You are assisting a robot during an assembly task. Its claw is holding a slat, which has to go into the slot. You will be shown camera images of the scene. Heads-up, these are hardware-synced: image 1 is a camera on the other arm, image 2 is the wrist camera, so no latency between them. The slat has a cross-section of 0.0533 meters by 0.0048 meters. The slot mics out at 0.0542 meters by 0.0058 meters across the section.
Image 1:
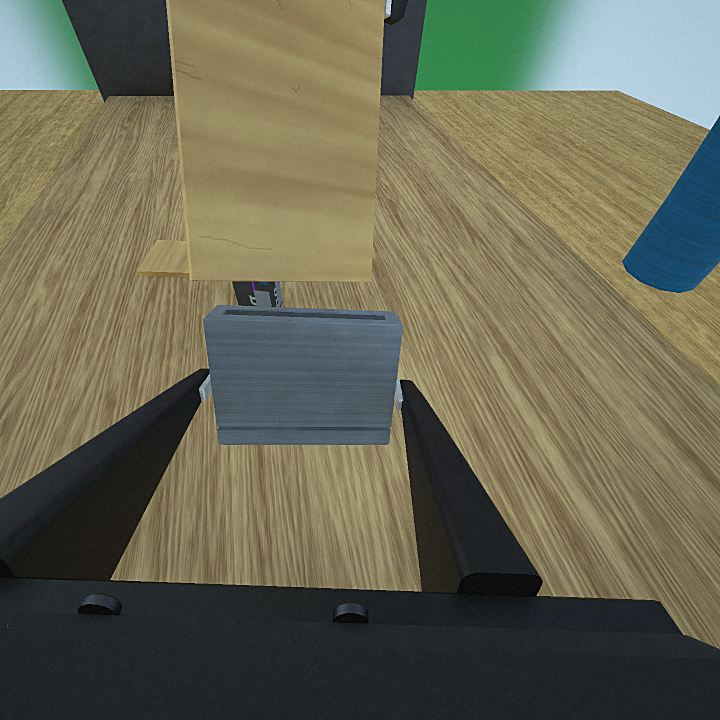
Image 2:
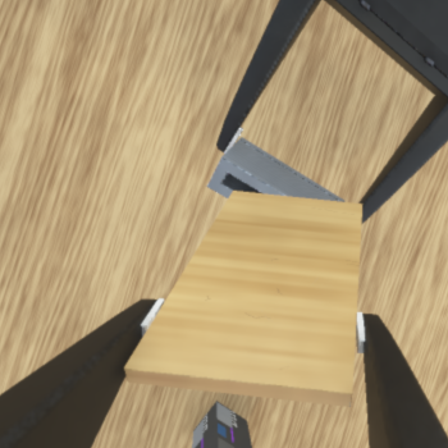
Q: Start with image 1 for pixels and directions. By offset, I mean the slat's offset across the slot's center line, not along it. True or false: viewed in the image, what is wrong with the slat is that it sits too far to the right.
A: False
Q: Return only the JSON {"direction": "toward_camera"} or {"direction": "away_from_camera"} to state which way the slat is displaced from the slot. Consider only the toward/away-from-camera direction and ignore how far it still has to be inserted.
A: {"direction": "toward_camera"}
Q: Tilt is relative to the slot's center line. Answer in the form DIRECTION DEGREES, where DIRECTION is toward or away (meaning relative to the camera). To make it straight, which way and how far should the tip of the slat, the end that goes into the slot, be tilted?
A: away 9
